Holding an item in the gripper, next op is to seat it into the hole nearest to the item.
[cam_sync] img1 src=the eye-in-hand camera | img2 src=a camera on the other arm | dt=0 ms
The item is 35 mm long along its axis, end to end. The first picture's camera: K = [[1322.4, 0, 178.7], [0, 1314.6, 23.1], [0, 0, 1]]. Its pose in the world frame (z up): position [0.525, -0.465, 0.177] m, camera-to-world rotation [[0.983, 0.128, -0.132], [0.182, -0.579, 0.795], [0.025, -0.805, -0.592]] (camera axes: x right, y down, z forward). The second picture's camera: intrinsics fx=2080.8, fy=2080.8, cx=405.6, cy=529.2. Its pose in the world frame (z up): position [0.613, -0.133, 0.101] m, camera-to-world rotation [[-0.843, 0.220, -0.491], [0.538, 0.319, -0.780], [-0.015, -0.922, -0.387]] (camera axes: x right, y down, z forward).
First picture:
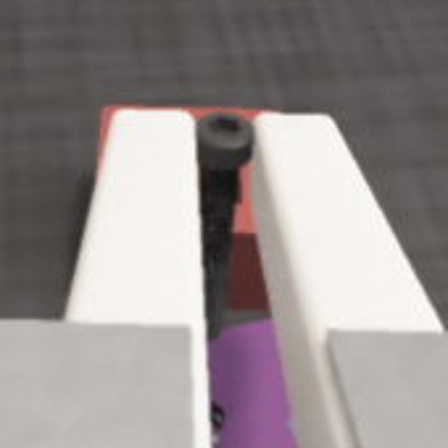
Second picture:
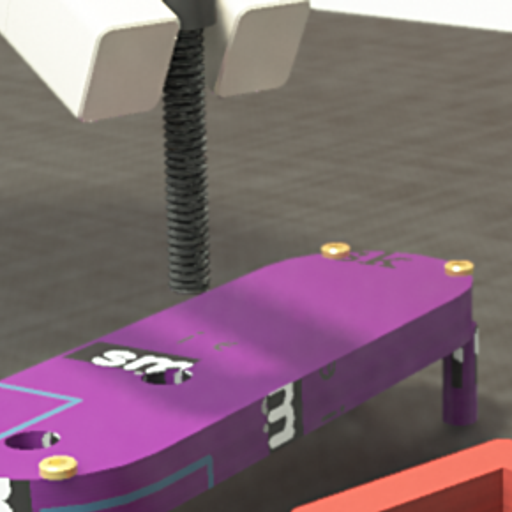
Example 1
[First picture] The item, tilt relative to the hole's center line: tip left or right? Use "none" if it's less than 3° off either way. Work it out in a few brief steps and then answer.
Tip at [205, 329]
30 mm back along its center line: [221, 157]
If it were straight, that would be at [214, 170]
The difference has a component of 6.9 px right
At about 7.94 px/mm, that's 6.9 / 7.94 = 0.9 mm
Its back end leans asin(0.9 / 30) = 2° that way, so its tip points left
Answer: none
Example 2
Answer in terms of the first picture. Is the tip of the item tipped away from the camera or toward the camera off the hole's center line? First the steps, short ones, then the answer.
If it were straight, the item would be seen about 41° from end-on
It's seen about 46° from end-on
Its back end leans 46 - 41 = 5° away from the camera, so its tip points toward the camera
Answer: toward
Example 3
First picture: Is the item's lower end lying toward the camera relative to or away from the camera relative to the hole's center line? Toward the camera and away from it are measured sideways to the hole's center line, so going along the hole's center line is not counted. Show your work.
The first picture: tip at [205, 329], hole at [203, 417]
The second picture: tip at [189, 288], hole at [166, 376]
Let g be the gap along the axis, d the offset away from the first picture's camera, and s the offset to the right in the first picture
s ≈ -0.4 mm
In the first picture it looks 11.7 mm out along the axis: 0.6 g + 0.8 d = 11.7
In the second picture it looks 10.1 mm out along the axis: 0.95 g - 0.27 d - 0.17 s = 10.1
Solving: g = 12.1 mm, d = 5.5 mm
Answer: away
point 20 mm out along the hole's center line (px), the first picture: [209, 322]
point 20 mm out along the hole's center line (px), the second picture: [156, 213]
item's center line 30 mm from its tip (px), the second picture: [181, 29]
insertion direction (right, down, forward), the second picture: [0.02, 0.92, 0.39]
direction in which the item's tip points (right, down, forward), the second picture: [-0.02, 0.88, 0.47]
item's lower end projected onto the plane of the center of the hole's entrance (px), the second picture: [195, 387]
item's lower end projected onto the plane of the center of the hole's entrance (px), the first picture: [202, 385]
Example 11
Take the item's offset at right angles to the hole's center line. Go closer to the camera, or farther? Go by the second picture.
Farther.
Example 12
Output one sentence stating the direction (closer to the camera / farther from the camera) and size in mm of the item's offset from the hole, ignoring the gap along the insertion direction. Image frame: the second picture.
The item is 4.4 mm closer to the camera.
